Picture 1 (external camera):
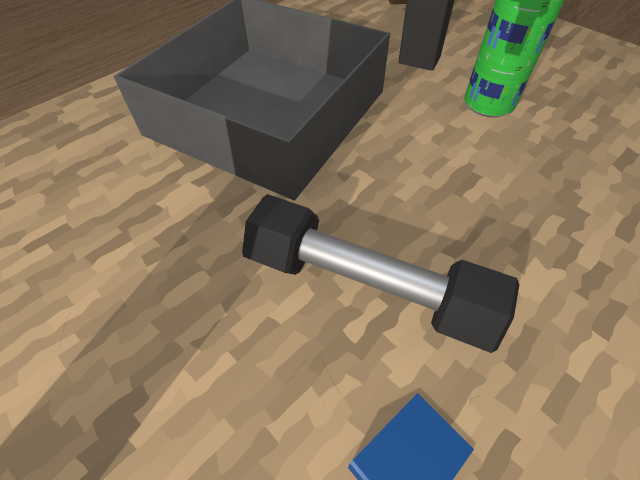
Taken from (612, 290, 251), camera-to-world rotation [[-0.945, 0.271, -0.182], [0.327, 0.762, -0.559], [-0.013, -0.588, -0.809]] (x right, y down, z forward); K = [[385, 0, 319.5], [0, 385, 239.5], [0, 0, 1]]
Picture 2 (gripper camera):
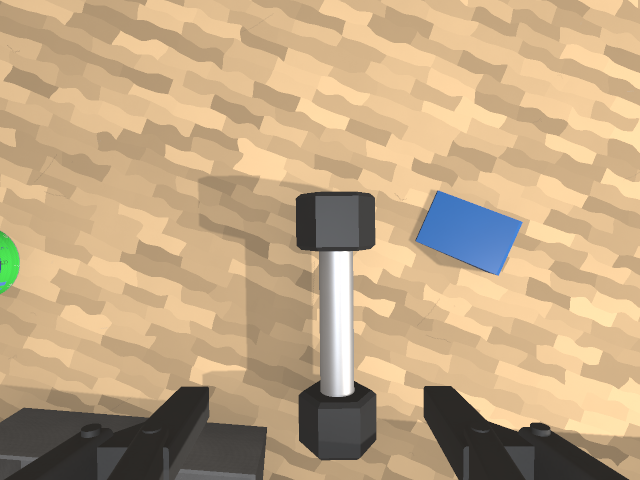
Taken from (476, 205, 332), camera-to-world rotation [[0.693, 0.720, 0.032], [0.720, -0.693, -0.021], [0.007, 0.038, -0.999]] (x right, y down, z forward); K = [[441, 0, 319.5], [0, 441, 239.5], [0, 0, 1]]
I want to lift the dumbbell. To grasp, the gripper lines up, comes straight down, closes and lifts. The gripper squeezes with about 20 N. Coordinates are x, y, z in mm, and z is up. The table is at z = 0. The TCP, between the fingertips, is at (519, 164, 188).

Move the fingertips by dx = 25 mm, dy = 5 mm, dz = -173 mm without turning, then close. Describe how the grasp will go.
It's held firmly, and lifts cleanly.

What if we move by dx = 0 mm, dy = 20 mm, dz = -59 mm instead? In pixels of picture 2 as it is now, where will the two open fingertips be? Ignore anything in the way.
(271, 320) and (423, 320)

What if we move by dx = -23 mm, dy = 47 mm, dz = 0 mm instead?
(261, 253) and (478, 253)
